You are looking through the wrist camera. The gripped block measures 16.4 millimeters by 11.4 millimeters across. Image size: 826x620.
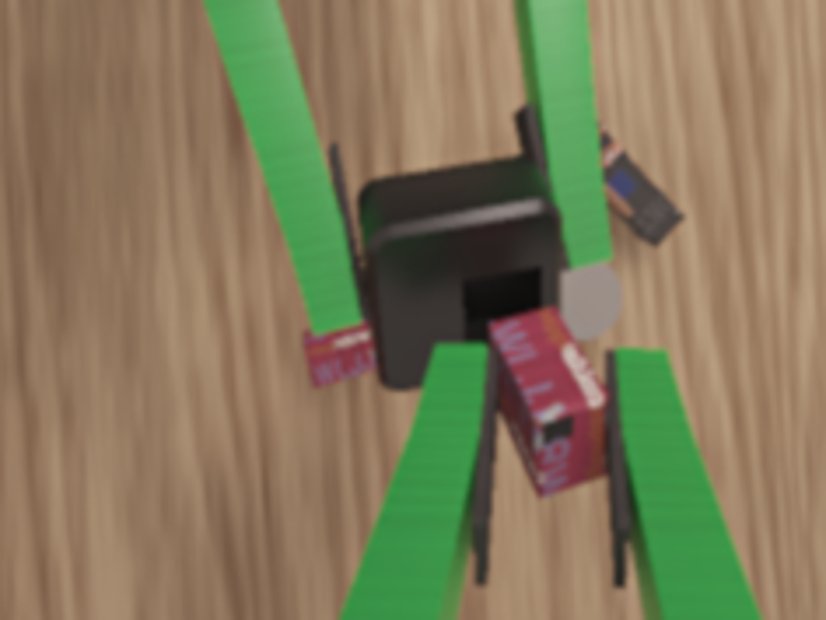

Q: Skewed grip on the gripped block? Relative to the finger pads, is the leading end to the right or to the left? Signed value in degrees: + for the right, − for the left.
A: -22
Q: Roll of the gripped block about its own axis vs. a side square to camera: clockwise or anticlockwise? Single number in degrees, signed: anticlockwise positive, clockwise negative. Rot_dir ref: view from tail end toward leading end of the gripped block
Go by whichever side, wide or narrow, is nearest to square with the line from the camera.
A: -19
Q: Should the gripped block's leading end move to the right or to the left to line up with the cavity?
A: Left
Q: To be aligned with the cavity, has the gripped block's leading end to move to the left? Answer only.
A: Yes
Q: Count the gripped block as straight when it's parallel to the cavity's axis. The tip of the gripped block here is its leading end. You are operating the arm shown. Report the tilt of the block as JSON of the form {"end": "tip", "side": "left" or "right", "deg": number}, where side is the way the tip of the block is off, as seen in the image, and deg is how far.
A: {"end": "tip", "side": "left", "deg": 5}
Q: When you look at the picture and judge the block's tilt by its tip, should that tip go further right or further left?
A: The tip should go further right.
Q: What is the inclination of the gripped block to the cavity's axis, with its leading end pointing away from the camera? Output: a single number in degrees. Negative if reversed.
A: 1
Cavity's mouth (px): x=503, y=317
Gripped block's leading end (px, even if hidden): x=523, y=351
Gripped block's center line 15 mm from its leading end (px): x=556, y=417
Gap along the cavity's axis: 11.1 mm
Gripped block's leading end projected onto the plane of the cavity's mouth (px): x=506, y=307
